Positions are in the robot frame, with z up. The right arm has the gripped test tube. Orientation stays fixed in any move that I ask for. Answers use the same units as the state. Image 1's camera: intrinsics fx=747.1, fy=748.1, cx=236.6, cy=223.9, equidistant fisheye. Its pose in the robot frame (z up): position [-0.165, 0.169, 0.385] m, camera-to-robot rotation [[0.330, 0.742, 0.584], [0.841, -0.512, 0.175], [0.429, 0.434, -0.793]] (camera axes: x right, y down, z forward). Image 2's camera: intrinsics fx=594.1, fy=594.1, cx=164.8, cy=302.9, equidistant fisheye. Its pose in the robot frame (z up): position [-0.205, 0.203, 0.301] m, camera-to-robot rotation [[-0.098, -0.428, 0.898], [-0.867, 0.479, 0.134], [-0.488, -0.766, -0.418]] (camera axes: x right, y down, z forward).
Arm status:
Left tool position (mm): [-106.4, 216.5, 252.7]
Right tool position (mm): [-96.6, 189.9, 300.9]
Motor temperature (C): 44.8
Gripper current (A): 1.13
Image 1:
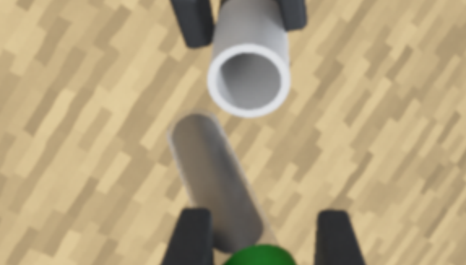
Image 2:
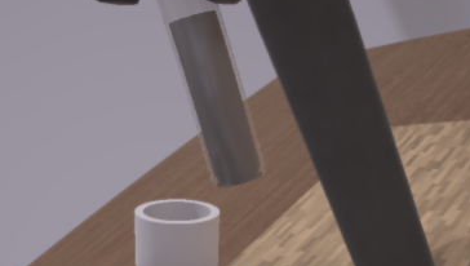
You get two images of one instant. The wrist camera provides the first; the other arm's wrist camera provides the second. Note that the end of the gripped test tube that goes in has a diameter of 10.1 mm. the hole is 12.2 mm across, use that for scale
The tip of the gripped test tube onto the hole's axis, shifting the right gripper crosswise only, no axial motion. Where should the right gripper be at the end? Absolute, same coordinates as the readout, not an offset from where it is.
[-100.6, 200.4, 306.8]
